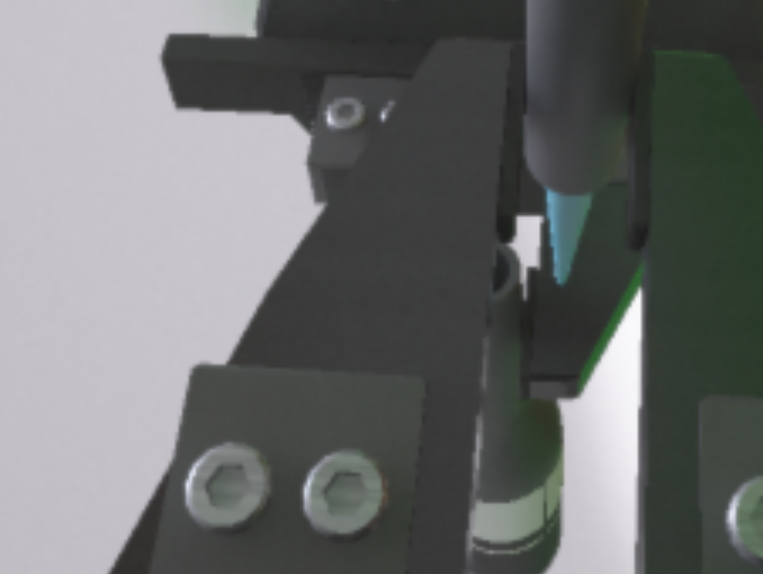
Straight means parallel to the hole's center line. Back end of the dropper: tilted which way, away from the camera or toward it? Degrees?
Toward the camera, 8°
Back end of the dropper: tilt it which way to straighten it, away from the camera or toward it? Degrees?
Away from the camera, 8°
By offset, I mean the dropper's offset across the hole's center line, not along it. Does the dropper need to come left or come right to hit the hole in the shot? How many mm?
Left, 10 mm
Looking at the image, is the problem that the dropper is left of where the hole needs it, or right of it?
It's right of it.
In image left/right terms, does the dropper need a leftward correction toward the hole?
Yes
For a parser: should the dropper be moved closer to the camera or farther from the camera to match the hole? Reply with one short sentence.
It should be moved farther from the camera.
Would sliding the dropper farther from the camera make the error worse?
No
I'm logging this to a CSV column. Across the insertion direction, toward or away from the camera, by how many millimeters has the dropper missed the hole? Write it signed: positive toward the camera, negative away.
3
